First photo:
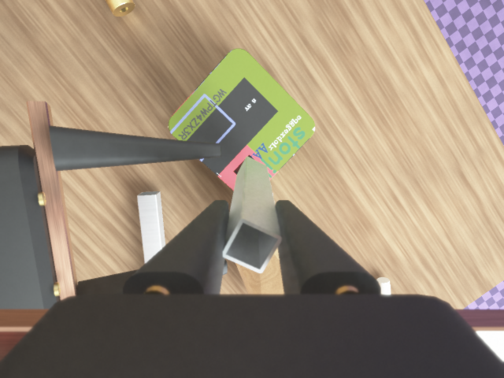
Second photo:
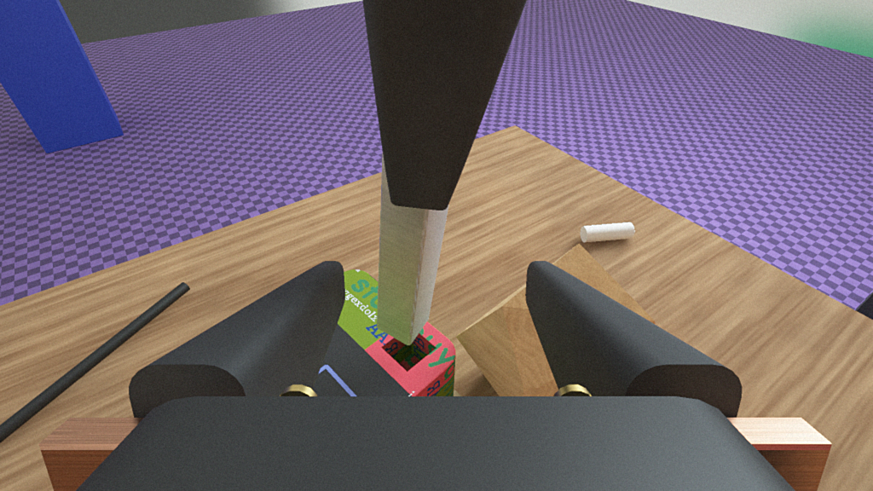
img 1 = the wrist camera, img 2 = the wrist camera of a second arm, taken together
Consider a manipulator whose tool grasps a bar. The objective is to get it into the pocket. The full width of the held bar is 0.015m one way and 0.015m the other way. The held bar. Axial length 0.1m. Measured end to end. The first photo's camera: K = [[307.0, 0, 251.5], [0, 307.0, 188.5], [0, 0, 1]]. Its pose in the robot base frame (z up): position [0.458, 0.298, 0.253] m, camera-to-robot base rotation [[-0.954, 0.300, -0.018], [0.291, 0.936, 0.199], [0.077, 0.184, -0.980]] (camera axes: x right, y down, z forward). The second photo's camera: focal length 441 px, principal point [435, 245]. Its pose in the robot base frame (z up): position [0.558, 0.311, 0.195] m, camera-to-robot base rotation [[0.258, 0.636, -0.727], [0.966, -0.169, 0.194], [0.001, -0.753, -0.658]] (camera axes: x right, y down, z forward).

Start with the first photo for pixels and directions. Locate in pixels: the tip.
[251, 171]

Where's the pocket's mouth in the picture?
[249, 171]

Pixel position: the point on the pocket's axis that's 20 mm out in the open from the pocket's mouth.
[251, 175]

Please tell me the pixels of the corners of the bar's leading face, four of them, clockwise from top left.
[246, 155], [267, 166], [256, 186], [235, 176]

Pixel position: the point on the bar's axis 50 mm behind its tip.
[251, 196]

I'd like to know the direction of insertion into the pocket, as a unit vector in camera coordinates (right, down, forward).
[-0.08, -0.18, 0.98]

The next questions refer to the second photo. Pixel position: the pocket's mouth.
[408, 347]

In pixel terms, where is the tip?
[403, 322]

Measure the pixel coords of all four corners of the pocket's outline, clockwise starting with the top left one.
[381, 347], [410, 325], [436, 347], [407, 371]

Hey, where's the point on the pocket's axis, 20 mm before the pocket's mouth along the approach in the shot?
[406, 315]

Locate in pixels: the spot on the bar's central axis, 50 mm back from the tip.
[413, 228]

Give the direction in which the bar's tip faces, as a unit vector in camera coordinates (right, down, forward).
[-0.11, 0.69, 0.71]

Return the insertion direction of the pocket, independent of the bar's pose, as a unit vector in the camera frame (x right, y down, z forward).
[0.00, 0.75, 0.66]

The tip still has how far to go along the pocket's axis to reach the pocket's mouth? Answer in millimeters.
15 mm

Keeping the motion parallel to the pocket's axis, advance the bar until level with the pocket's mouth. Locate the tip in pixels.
[404, 346]

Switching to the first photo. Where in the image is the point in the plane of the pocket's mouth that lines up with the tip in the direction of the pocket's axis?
[250, 168]

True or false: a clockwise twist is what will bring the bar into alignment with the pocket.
True

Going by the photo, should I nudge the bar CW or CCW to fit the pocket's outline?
Nudge it 17° CW.

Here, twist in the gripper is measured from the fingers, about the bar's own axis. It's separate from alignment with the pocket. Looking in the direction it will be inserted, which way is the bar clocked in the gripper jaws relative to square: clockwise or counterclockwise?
Clockwise

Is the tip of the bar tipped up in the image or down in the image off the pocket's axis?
Up

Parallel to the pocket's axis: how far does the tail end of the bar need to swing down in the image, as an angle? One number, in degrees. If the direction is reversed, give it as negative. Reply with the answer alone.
-7

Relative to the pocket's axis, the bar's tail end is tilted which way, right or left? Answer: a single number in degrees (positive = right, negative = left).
-4

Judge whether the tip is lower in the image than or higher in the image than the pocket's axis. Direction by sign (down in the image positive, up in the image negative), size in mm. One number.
-2

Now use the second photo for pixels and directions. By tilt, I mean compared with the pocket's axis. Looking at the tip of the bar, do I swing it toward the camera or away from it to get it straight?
Toward

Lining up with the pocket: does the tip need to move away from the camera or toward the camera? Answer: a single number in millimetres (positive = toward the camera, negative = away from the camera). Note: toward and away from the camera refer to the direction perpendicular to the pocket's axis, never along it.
1
